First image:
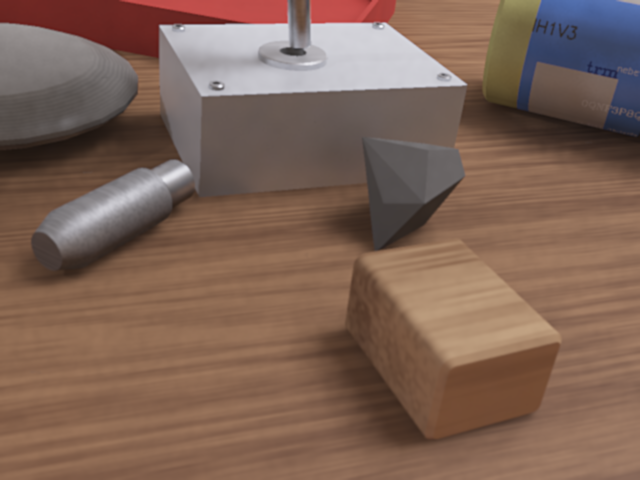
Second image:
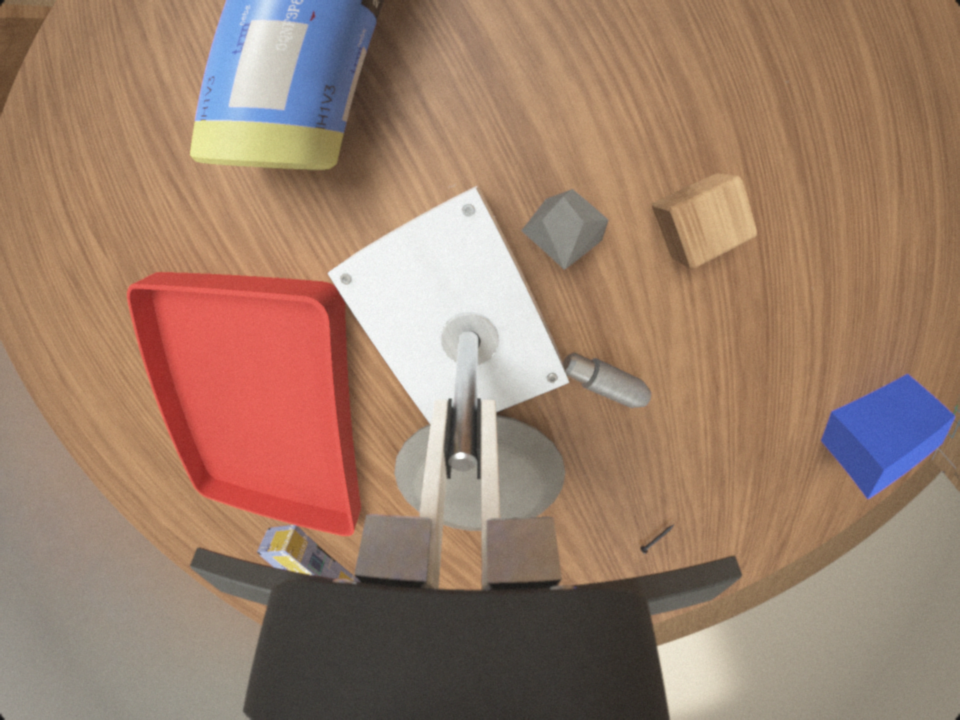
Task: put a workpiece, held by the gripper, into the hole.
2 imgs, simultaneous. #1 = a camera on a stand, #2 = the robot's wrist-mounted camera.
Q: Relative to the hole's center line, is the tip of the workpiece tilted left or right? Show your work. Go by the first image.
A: Tip at [300, 46]
10 mm back along its center line: [299, 15]
If it were straight, that would be at [302, 15]
The difference has a component of 3.7 px left
At about 3.22 px/mm, that's 3.7 / 3.22 = 1.1 mm
Its rear end leans asin(1.1 / 10) = 6° that way, so its tip points right
Answer: Right

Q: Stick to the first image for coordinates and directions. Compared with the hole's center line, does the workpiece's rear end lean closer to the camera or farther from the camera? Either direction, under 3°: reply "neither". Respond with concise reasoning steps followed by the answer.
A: Tip at [300, 46]
10 mm back along its center line: [299, 15]
If it were straight, that would be at [302, 15]
The difference has a component of 0.1 px closer to the camera
At about 0.92 px/mm, that's 0.1 / 0.92 = 0.1 mm
Its rear end leans asin(0.1 / 10) = 1° that way, so its tip points farther from the camera
Answer: neither

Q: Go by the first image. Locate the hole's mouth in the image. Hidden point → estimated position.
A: [293, 51]

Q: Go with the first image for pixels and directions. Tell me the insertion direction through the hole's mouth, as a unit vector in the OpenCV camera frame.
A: [-0.10, 0.84, 0.53]

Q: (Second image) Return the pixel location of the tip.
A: [468, 338]

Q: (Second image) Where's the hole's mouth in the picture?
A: [469, 341]

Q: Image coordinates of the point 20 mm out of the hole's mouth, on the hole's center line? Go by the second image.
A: [466, 367]

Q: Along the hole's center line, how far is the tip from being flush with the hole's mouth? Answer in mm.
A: 1.7 mm

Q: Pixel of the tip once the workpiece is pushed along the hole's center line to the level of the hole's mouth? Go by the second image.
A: [468, 336]

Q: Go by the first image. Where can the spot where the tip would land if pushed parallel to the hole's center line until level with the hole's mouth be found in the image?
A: [299, 52]

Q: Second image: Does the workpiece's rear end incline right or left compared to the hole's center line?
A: Right

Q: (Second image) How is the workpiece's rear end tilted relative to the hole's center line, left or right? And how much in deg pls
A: Right, 2°
